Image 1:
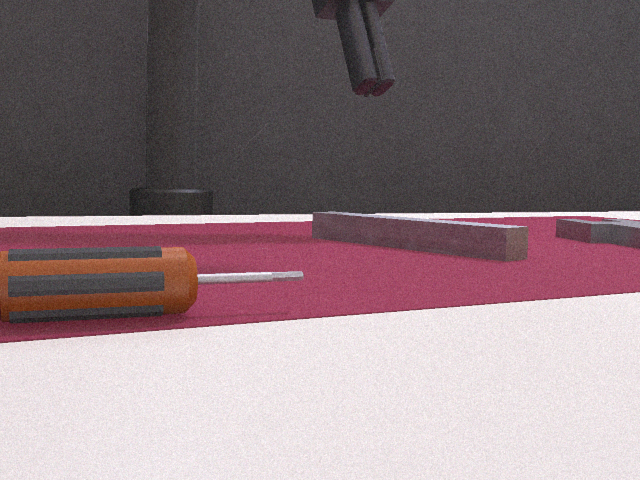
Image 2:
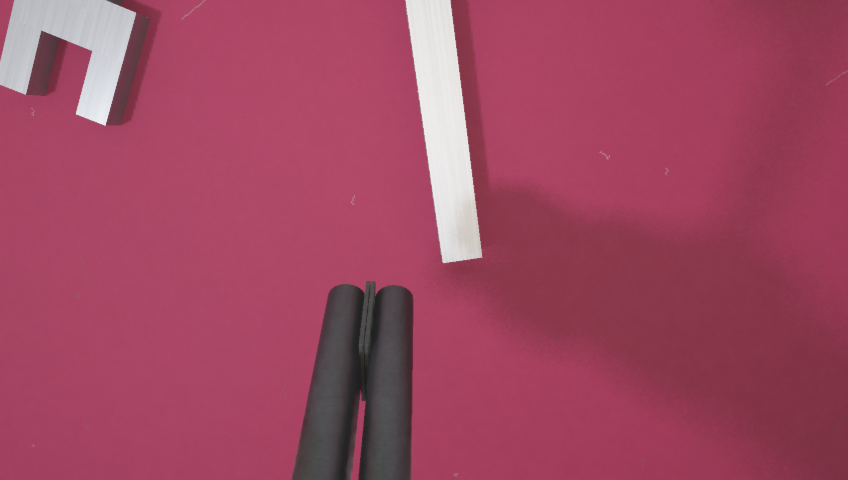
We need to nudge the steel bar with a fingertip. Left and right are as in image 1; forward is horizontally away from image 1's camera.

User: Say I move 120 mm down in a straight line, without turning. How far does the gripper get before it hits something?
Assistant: About 91 mm
